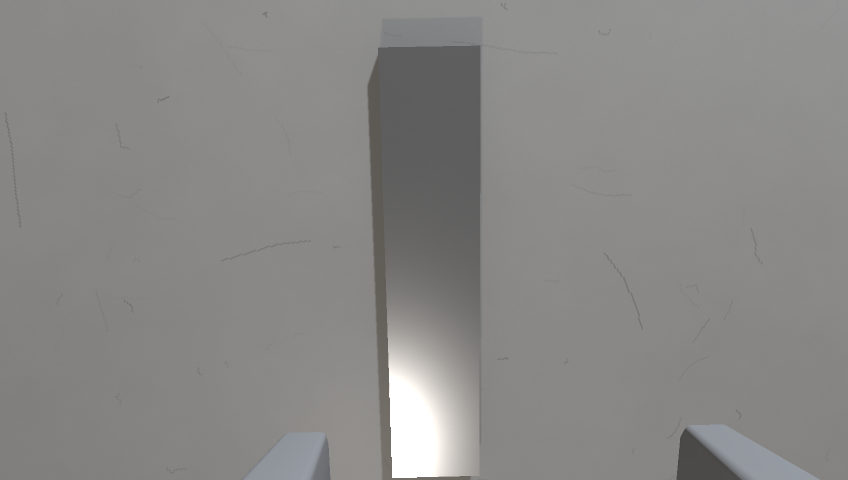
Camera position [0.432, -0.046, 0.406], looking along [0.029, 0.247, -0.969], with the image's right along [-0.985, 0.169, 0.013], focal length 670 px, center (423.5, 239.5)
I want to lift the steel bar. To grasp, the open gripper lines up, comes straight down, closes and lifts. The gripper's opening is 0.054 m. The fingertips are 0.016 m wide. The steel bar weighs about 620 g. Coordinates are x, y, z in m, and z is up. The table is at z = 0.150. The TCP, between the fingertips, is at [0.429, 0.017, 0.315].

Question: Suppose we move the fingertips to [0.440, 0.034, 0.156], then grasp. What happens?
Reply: It's held firmly, and lifts cleanly.

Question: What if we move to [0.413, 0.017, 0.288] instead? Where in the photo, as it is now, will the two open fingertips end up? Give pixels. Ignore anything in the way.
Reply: [430, 386] and [709, 381]

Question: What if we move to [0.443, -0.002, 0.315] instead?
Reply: [213, 386] and [574, 380]

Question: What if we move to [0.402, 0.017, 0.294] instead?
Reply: [487, 387] and [778, 382]

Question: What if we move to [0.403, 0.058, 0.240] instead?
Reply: [485, 434] and [680, 430]

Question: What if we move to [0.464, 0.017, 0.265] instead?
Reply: [205, 372] and [441, 368]

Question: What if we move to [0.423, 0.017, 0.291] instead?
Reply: [377, 399] and [662, 393]
